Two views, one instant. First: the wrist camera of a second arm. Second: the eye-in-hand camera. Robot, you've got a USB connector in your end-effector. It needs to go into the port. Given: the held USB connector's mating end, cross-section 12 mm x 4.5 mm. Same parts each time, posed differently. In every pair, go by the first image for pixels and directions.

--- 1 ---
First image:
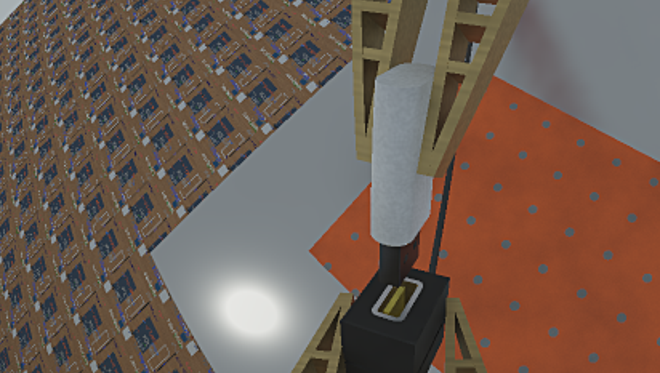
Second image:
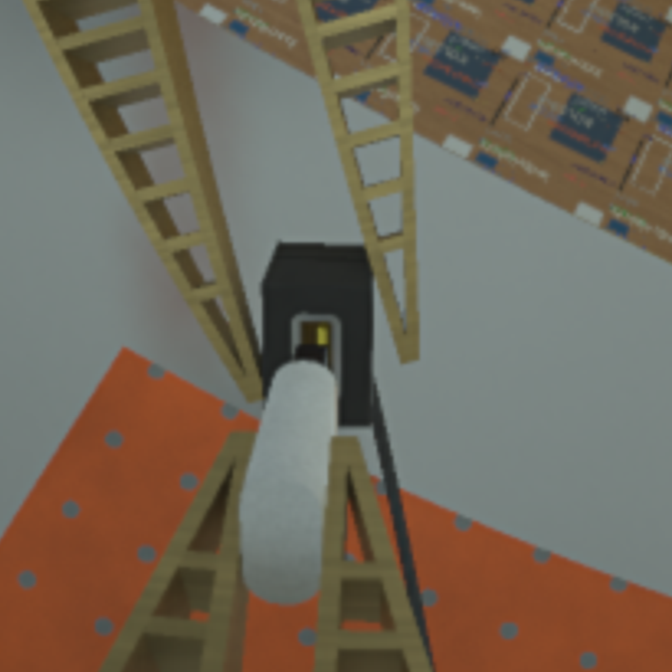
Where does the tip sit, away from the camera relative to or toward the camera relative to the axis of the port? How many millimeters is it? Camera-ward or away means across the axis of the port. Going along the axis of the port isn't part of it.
0.0 mm
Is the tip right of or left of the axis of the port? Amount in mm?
0.0 mm
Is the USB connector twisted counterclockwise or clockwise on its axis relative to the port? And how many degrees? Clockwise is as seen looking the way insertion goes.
0°
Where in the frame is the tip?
(399, 269)

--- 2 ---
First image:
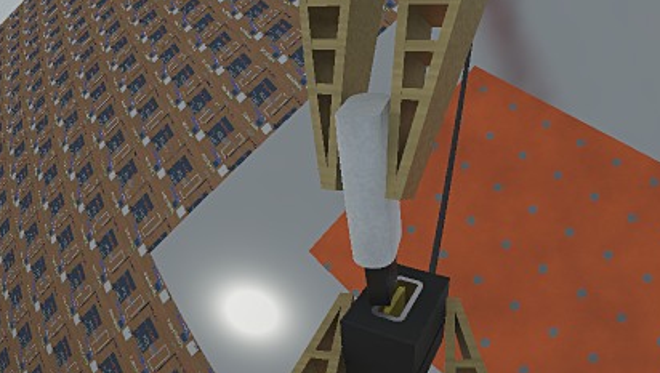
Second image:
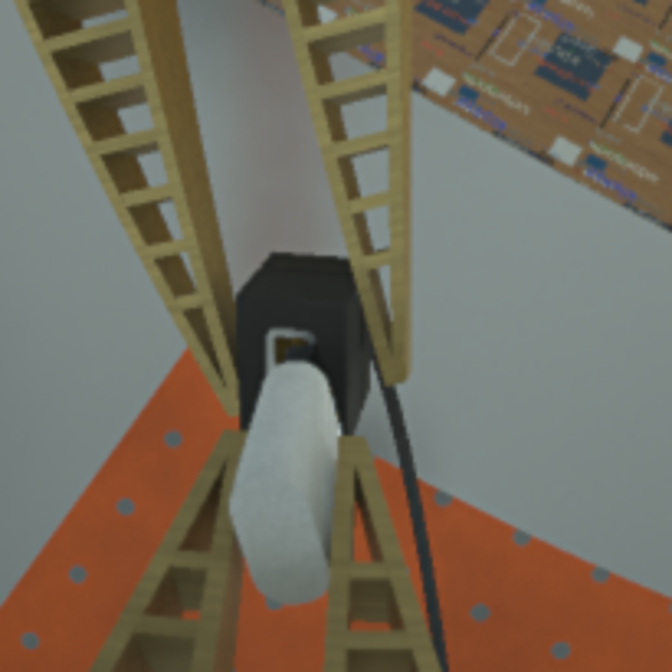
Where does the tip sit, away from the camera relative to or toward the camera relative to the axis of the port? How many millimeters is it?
Away, 1.1 mm
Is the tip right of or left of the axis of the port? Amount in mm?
Left, 3.1 mm
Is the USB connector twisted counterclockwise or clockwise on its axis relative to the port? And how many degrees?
Counterclockwise, 14°
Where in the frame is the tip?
(384, 289)
